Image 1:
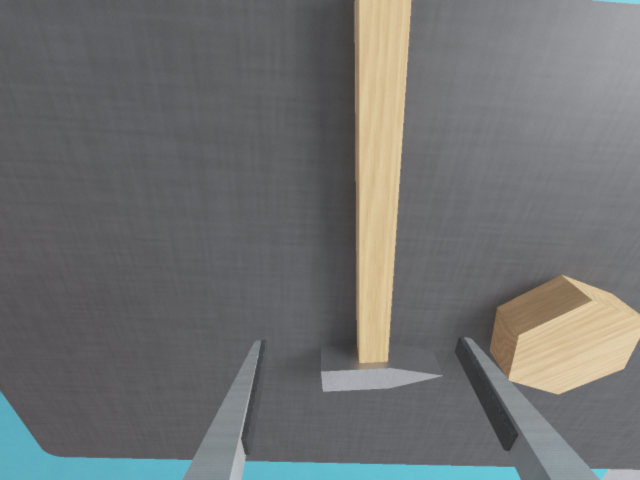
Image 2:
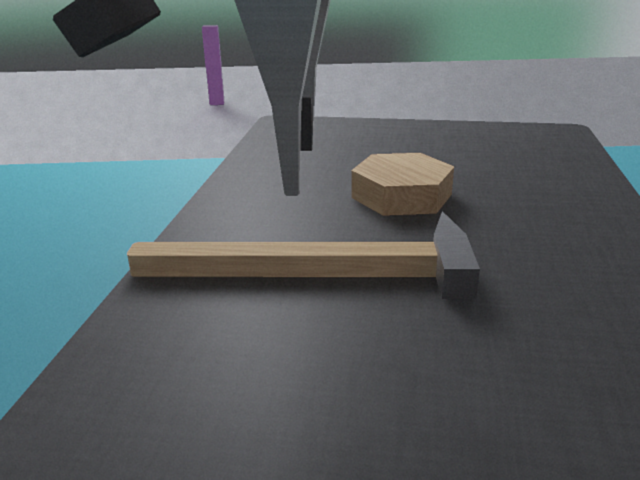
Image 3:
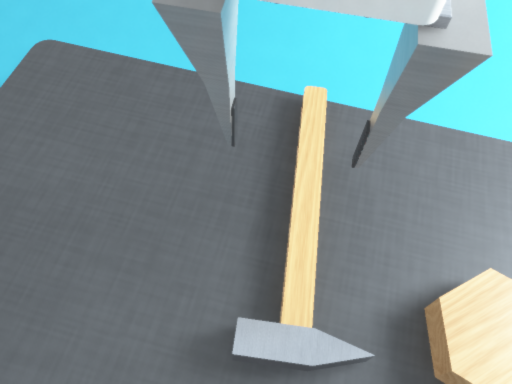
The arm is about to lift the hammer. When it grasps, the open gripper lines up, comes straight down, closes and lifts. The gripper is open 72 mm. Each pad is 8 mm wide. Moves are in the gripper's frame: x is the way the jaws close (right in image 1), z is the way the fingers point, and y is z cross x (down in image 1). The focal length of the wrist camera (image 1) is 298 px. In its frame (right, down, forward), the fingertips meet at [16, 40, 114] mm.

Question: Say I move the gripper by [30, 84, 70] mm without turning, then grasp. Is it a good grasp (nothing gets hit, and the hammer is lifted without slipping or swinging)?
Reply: Yes

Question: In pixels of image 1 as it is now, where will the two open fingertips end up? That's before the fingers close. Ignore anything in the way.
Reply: [333, 351] and [433, 349]

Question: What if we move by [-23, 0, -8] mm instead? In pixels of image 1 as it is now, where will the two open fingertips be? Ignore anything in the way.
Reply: [200, 364] and [401, 361]

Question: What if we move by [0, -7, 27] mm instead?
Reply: [275, 287] and [434, 285]
